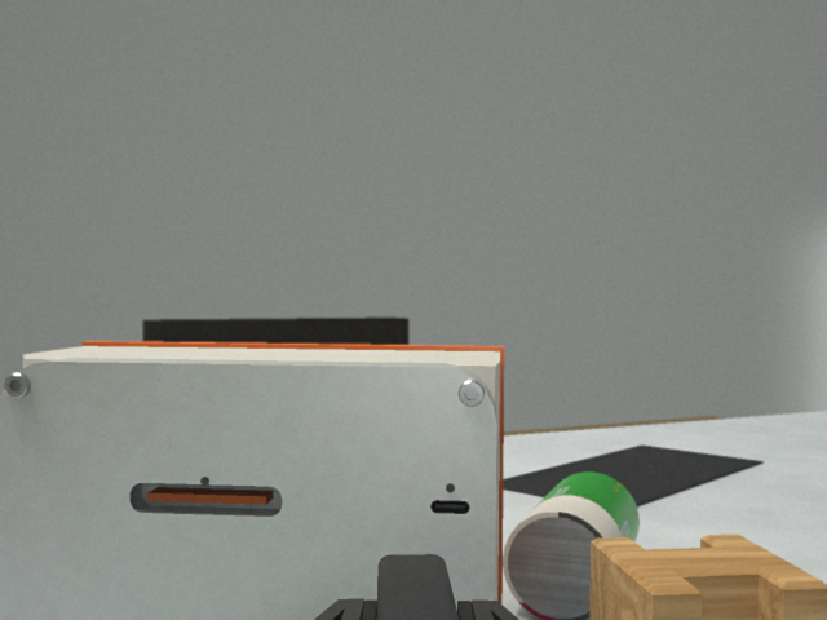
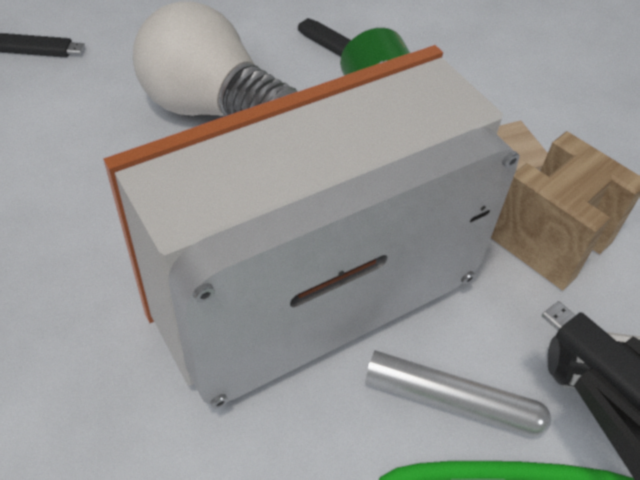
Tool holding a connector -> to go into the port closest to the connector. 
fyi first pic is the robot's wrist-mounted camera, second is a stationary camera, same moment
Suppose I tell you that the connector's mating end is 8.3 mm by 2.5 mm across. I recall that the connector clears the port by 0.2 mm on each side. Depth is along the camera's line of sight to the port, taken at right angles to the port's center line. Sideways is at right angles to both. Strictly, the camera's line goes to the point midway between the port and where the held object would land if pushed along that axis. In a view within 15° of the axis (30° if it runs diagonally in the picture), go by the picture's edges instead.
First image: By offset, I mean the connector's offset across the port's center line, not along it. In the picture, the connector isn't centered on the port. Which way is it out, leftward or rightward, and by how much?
Leftward, 4.7 mm

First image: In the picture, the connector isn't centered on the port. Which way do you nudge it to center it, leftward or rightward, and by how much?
Rightward, 4.7 mm

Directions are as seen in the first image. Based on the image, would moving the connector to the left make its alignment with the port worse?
Yes

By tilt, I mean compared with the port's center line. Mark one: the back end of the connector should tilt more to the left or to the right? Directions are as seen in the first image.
left

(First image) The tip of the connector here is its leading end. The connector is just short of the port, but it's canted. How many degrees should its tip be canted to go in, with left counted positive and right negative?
-8°

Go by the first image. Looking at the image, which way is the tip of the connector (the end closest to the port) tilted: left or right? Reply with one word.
left
